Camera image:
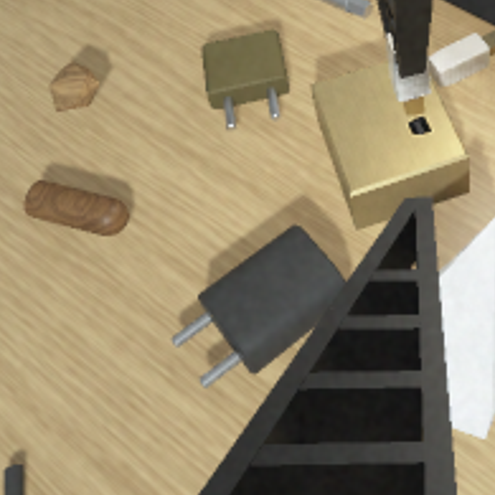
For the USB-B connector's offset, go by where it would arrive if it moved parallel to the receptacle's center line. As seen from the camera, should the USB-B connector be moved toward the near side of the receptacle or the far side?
near

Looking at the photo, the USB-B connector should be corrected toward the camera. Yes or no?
Yes

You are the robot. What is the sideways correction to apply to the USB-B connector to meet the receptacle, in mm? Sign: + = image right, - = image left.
+2 mm

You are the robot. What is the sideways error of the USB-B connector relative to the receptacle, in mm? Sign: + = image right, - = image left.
-2 mm
